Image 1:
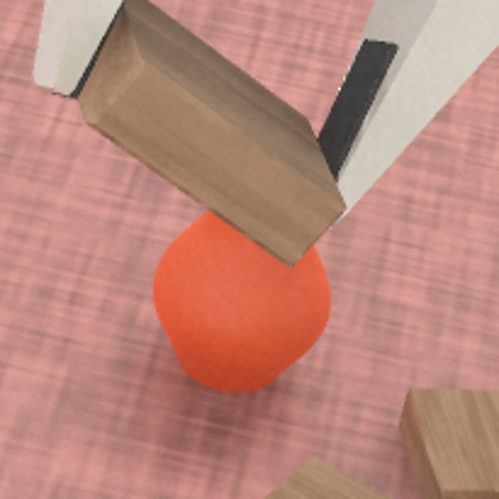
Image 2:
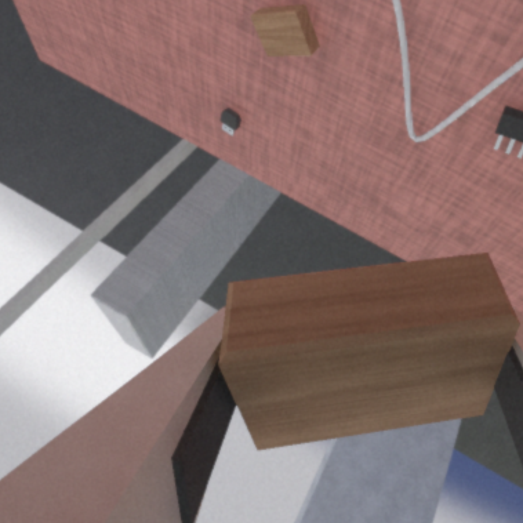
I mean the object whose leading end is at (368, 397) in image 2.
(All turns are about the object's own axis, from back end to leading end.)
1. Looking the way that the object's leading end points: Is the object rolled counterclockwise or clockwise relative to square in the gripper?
counterclockwise
